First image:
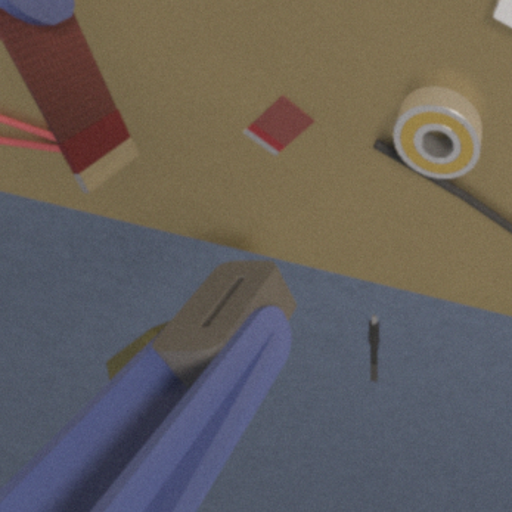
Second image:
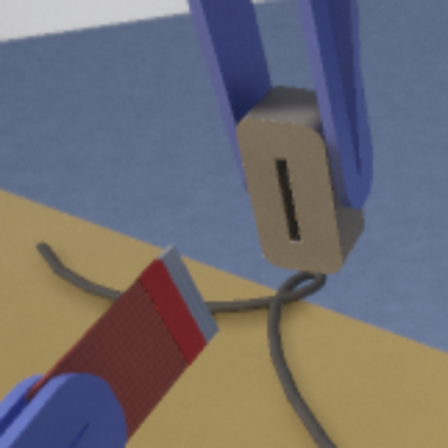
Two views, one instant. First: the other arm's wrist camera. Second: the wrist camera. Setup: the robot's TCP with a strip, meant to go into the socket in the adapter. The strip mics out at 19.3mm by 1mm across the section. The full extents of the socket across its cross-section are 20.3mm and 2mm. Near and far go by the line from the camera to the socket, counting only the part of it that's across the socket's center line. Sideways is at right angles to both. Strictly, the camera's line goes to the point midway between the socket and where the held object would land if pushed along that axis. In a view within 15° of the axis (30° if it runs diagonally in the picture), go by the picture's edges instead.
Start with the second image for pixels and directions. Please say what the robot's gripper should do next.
Swing the strip's rear end 2.5 degrees right and 7.3 degrees towards the camera, pivoting on its leading end. Roll it 8.8 degrees clockwise, as seen from its rear end. Shift the strip 4 mm right and 5 mm away from the camera. Then slide it straight in.
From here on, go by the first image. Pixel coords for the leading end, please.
[113, 172]
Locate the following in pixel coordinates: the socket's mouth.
[223, 299]
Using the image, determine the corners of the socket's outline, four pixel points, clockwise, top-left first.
[237, 276], [244, 276], [207, 325], [199, 326]
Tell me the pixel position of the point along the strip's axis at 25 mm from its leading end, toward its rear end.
[48, 40]
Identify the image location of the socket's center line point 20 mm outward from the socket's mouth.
[183, 239]
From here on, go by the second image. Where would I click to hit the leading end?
[195, 288]
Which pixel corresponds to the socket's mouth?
[288, 202]
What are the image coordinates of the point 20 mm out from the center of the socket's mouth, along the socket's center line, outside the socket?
[251, 252]
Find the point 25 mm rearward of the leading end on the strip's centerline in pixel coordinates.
[110, 384]
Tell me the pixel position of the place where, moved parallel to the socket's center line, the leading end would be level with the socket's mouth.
[282, 176]
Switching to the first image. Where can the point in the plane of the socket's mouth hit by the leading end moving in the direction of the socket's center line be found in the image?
[212, 315]
